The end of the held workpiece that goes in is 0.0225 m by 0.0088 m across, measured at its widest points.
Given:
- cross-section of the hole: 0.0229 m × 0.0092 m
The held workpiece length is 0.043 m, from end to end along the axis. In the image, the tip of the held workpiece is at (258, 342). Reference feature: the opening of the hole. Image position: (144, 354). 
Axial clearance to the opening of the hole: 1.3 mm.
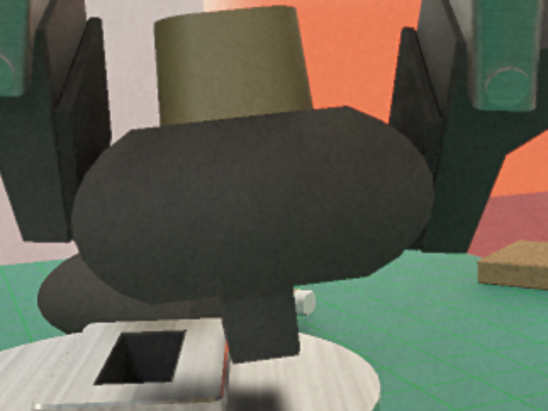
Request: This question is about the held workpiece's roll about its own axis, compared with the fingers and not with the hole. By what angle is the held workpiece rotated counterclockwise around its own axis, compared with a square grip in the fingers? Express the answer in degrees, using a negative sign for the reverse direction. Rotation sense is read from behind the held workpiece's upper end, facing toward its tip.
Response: 5

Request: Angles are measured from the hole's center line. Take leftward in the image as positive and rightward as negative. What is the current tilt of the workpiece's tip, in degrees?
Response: -4°

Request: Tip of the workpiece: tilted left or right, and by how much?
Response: Right by 4°

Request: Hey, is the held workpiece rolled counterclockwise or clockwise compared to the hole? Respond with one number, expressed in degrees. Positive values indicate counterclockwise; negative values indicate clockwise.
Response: 5

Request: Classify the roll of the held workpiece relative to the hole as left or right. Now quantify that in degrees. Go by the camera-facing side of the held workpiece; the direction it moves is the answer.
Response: Right, 5°

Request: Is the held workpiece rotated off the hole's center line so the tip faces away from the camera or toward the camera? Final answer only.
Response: Toward

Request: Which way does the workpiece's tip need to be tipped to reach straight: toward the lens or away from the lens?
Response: Away from the lens, by 5°.

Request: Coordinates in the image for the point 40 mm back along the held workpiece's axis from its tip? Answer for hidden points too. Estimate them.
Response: (224, 51)

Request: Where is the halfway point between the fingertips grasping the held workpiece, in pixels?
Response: (247, 191)

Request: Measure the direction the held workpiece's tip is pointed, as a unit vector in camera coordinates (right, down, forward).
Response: [0.11, 0.99, 0.03]

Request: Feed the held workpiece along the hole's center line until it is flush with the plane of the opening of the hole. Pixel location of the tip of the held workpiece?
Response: (258, 352)
